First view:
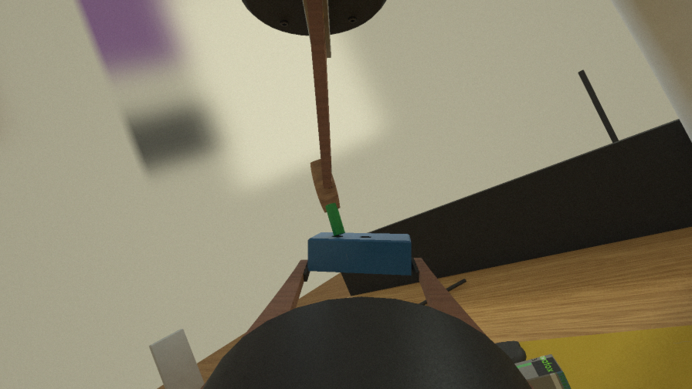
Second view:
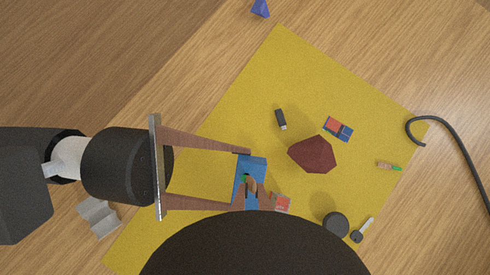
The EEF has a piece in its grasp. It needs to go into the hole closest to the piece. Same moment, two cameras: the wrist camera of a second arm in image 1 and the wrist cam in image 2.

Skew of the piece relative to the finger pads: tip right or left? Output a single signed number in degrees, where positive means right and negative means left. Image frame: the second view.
-11.6
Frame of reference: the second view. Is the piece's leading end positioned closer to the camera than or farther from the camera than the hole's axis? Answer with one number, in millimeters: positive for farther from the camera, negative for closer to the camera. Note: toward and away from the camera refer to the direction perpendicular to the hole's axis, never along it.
1
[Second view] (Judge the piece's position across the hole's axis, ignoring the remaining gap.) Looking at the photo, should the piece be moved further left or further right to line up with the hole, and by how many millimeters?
Further right, 2 mm
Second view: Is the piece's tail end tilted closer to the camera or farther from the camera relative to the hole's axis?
closer
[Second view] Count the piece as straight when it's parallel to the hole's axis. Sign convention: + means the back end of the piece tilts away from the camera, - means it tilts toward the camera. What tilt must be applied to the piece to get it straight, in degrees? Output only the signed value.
+17.9
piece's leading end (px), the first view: (339, 234)
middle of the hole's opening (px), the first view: (337, 236)
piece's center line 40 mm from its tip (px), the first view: (318, 161)
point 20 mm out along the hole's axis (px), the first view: (337, 197)
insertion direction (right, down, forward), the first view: [0.00, 1.00, 0.01]
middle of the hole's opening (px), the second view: (246, 176)
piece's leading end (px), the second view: (244, 178)
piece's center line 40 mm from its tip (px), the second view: (254, 187)
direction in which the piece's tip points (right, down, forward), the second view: [-0.18, 0.01, 0.98]
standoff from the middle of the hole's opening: 1 mm
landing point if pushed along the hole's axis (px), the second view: (244, 177)
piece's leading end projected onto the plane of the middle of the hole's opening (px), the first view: (339, 236)
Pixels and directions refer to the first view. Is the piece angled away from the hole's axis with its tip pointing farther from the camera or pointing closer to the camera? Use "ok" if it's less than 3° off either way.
closer
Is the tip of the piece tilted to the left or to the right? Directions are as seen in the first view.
The tip is tilted to the right.
